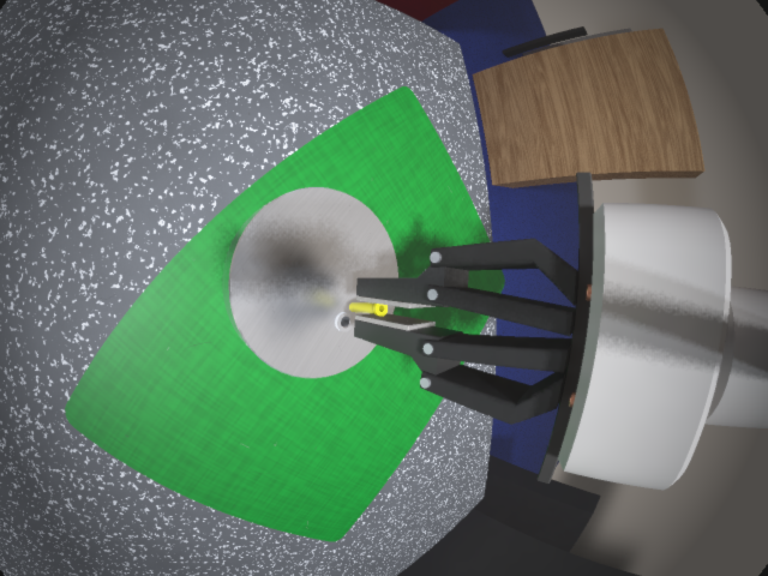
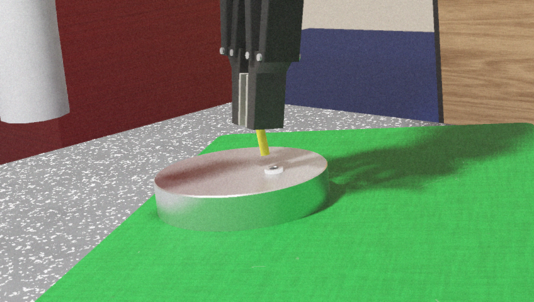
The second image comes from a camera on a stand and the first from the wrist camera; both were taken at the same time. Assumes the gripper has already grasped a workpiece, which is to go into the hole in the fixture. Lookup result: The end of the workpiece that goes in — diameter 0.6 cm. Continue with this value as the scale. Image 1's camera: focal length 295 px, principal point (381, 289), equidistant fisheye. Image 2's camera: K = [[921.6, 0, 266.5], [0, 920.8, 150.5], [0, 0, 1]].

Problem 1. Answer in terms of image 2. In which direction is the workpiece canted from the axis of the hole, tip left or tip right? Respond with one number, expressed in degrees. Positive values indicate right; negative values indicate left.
+5.9
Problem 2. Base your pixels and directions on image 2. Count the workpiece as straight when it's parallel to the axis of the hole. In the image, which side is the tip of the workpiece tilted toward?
Right
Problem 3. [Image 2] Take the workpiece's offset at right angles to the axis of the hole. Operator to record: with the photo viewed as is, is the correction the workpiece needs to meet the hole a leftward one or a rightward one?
Rightward
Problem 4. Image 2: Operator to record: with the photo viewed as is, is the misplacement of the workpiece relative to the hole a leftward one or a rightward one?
Leftward
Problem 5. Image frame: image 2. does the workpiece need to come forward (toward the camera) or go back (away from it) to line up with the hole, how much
forward, 9.4 mm
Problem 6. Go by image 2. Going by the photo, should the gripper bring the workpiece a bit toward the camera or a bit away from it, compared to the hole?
A bit toward the camera, 9.4 mm.
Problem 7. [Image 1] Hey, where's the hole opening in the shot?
(345, 322)
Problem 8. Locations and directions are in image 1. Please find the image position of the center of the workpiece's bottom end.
(353, 307)
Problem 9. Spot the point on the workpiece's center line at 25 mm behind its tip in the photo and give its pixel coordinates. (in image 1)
(377, 308)
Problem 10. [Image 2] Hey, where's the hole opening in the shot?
(273, 167)
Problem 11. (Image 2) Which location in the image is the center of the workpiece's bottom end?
(265, 154)
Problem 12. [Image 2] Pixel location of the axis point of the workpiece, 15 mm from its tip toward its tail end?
(261, 133)
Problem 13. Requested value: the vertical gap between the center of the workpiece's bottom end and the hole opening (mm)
7.2 mm
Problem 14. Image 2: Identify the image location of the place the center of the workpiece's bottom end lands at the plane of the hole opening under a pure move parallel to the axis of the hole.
(266, 164)
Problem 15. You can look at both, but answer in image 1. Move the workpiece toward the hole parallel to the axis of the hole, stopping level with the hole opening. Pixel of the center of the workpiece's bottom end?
(346, 305)
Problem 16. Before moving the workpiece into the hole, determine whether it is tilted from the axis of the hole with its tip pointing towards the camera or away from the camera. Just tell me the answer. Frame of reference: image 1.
Away
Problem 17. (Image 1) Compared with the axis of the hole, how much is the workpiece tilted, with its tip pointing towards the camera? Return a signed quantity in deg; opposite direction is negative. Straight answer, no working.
-5.0
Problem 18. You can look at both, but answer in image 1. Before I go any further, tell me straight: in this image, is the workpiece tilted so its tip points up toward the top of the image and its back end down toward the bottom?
No
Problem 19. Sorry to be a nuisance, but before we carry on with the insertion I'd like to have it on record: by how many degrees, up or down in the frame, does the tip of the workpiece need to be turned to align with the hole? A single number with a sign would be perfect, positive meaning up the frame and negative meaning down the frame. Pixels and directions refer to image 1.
+4.5°
